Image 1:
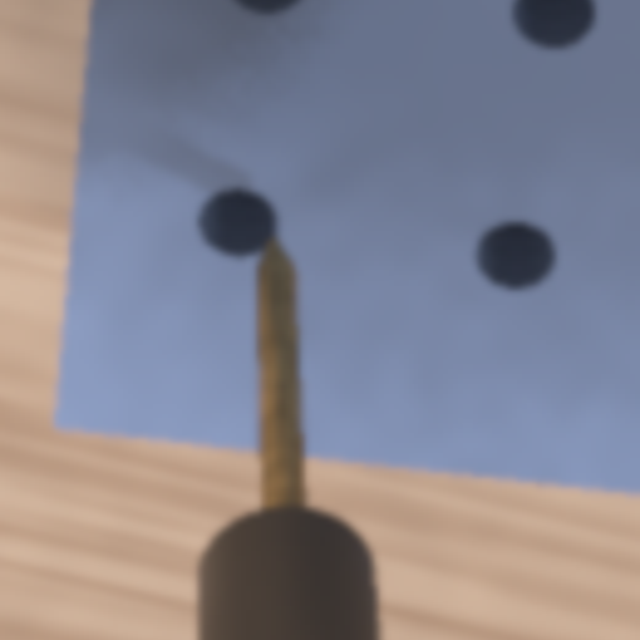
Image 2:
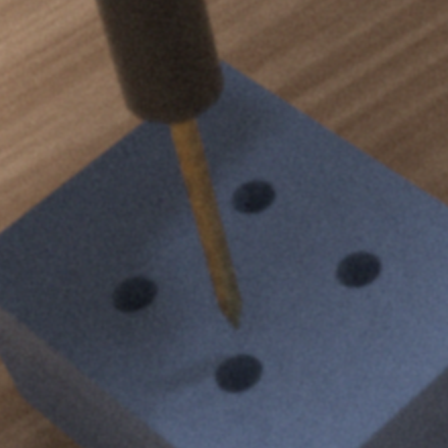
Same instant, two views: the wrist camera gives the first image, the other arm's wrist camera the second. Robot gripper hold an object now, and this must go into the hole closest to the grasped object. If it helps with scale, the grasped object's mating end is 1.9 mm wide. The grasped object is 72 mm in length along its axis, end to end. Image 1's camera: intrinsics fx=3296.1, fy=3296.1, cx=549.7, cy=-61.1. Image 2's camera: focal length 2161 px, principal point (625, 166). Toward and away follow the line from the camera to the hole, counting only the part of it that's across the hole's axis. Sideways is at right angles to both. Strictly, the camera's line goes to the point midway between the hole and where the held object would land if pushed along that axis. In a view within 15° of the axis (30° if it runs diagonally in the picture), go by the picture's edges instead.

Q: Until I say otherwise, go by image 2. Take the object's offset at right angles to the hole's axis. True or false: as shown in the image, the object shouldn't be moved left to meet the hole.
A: False
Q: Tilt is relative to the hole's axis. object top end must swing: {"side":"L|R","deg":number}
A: {"side":"L","deg":5}
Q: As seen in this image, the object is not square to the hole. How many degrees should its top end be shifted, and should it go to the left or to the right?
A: 5 degrees, to the left
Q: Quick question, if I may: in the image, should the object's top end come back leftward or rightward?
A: It should come back 5° leftward.
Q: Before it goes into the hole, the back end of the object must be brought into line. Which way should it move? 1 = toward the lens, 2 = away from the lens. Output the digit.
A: 1
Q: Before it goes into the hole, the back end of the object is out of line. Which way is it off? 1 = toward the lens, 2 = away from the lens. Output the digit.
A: 2
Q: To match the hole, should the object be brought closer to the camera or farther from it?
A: Closer
